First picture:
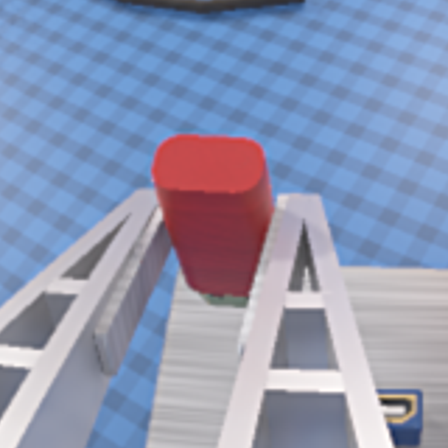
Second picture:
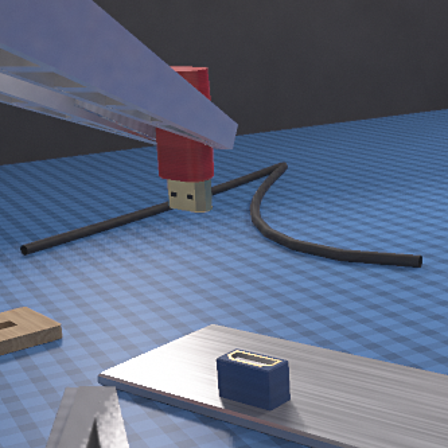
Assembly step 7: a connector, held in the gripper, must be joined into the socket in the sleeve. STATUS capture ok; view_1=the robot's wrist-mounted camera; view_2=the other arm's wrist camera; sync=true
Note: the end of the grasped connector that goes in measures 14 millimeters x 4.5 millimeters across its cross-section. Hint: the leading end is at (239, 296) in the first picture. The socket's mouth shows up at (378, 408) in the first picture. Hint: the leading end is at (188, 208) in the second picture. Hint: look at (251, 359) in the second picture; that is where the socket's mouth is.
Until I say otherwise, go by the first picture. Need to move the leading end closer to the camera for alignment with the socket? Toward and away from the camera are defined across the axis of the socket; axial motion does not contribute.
yes
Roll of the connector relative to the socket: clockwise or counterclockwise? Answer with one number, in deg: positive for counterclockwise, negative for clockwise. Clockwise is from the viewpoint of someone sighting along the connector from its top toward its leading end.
+1
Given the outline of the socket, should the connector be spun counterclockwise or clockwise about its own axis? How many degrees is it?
clockwise, 1 deg
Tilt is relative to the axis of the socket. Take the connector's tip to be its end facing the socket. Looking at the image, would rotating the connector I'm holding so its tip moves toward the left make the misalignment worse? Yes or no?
Yes
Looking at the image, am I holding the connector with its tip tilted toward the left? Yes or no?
Yes
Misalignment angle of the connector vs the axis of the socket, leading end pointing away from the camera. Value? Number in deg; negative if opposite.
+1
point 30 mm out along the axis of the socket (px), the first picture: (376, 349)
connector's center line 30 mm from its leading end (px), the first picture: (215, 198)
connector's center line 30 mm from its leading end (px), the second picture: (181, 101)
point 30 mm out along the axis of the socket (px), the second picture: (245, 253)
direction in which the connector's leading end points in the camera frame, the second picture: [0.04, 0.94, 0.32]
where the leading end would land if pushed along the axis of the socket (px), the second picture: (198, 338)
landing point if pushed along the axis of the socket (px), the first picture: (267, 382)
